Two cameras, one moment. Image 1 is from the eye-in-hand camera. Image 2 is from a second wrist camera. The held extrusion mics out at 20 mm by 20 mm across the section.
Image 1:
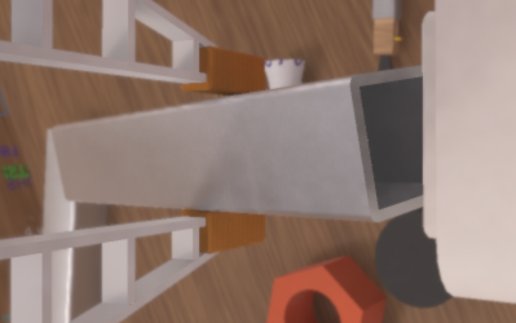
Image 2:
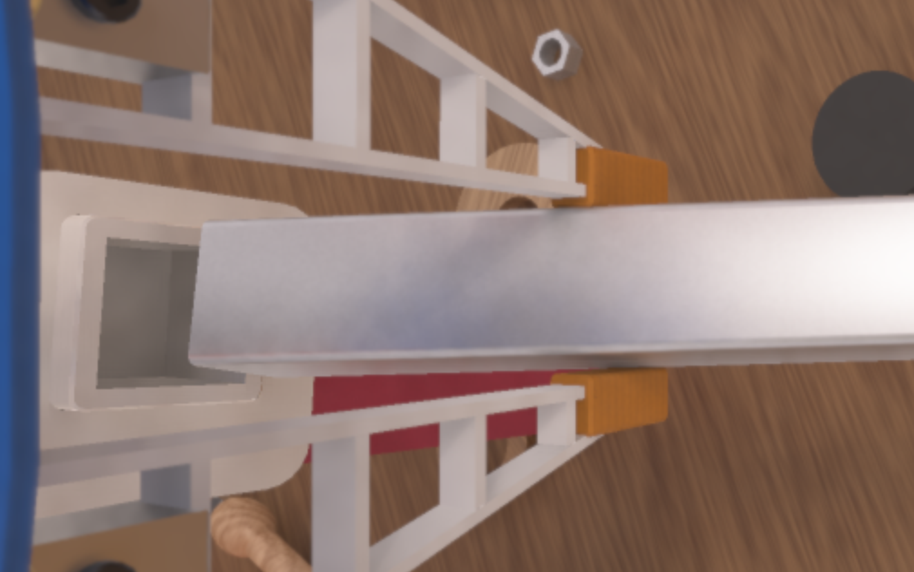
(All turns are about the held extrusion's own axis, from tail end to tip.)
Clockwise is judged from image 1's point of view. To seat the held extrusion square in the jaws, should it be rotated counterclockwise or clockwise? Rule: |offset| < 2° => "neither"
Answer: Clockwise
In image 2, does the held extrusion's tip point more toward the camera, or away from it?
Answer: Away
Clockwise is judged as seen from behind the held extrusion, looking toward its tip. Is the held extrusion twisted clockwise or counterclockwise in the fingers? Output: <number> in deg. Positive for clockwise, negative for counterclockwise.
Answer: 10.4
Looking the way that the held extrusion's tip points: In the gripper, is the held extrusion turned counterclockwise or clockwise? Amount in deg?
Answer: Clockwise, 10.4°
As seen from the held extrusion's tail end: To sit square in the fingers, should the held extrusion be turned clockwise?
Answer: No
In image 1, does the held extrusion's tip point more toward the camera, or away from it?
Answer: Toward
